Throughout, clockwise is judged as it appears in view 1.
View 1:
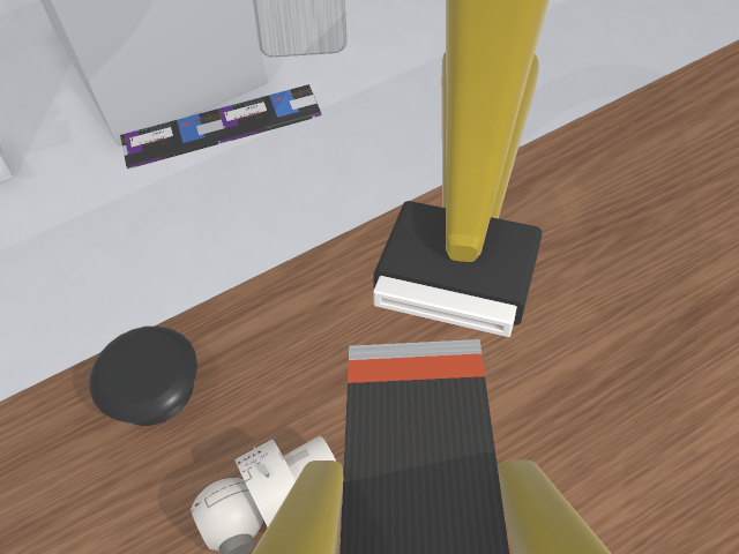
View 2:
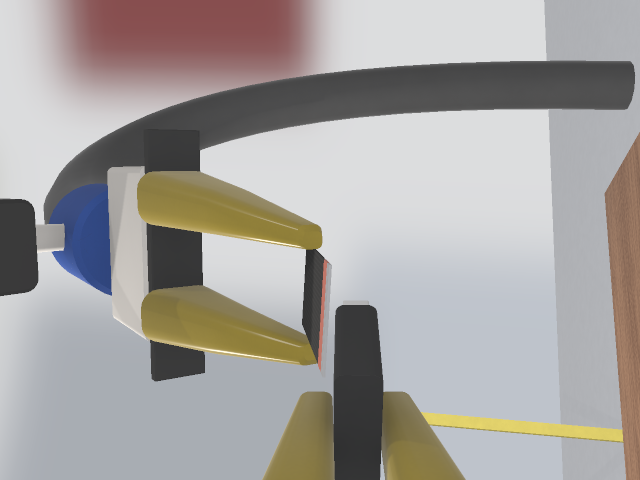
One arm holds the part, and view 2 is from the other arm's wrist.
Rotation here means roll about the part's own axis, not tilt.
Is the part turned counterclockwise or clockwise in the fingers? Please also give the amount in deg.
counterclockwise, 4°
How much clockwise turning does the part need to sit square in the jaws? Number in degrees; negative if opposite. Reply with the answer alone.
4
